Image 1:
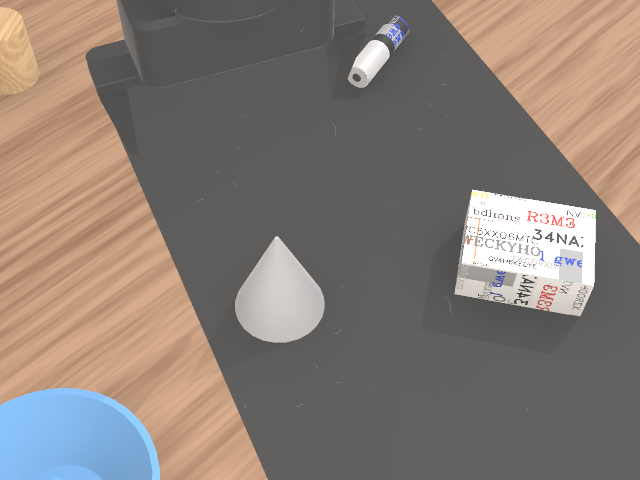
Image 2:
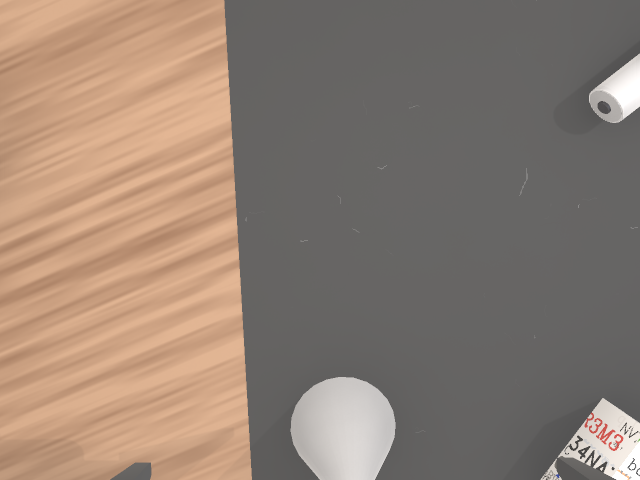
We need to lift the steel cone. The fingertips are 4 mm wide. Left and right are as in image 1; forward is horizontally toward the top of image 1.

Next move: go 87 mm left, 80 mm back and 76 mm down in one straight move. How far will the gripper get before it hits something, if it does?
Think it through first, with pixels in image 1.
Path of the gripper's tip: (237, 124) to (70, 336)
Height above the table: 104 mm to 28 mm
Nothing is in the way.
Answer: All the way
